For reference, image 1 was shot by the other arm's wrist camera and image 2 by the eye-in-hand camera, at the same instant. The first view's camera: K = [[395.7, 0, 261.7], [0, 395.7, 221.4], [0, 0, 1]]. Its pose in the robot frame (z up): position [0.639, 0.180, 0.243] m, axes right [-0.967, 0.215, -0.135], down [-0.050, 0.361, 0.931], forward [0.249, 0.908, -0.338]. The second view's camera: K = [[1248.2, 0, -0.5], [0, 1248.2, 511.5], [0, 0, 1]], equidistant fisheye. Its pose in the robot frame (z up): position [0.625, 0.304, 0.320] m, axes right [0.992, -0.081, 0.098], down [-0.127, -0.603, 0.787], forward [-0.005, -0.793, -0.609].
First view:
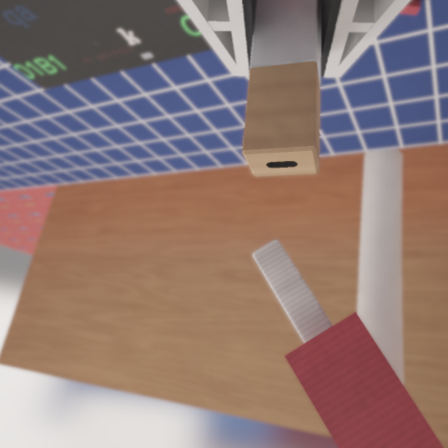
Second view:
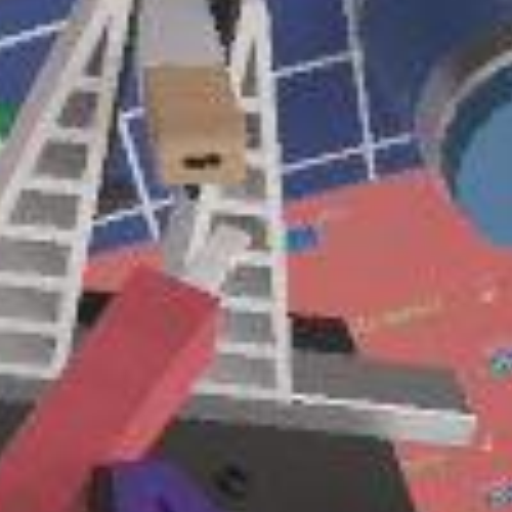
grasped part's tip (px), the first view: (264, 247)
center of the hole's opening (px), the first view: (281, 164)
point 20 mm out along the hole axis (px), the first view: (273, 320)
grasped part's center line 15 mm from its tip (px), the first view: (334, 360)
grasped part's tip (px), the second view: (234, 232)
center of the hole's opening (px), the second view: (202, 161)
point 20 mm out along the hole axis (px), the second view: (232, 292)
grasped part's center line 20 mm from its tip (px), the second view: (138, 364)
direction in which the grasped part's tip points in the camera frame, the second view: [0.53, -0.71, 0.46]
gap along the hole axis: 11.4 mm
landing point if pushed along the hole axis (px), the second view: (216, 161)
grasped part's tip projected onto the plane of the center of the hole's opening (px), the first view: (270, 164)
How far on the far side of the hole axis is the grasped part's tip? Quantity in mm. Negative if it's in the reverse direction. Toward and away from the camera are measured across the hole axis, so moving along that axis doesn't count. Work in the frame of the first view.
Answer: 0.2
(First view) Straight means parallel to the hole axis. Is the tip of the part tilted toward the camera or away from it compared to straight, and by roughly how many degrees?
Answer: Away from the camera, 9°
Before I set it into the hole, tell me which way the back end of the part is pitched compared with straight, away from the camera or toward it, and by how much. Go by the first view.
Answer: Toward the camera by 9°
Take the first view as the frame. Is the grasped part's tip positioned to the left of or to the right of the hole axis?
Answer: left
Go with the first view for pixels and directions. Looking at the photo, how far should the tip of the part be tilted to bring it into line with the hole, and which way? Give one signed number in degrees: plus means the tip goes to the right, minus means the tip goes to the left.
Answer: 32°
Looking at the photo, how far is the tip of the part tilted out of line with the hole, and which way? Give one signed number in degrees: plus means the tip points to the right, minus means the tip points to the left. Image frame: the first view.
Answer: -32°
